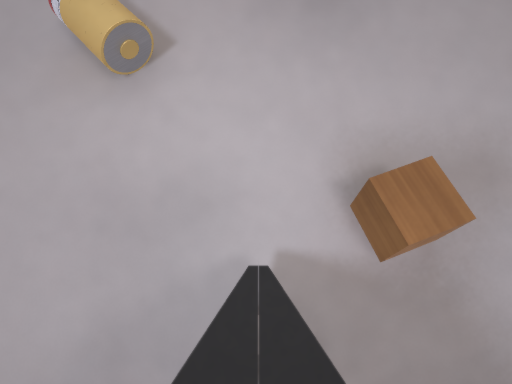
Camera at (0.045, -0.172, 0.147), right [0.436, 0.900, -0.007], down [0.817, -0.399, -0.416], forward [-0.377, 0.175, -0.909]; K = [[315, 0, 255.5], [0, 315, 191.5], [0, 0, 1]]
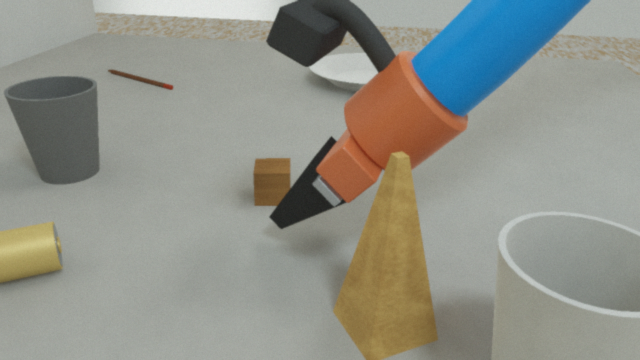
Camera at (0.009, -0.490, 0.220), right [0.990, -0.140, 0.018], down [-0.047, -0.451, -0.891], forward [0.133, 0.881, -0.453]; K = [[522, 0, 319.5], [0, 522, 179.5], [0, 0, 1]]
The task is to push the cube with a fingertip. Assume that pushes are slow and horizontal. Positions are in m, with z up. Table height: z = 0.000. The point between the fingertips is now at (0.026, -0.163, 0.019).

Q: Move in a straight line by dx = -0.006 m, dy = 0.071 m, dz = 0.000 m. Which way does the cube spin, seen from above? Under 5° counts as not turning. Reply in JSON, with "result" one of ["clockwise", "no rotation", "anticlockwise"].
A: {"result": "clockwise"}
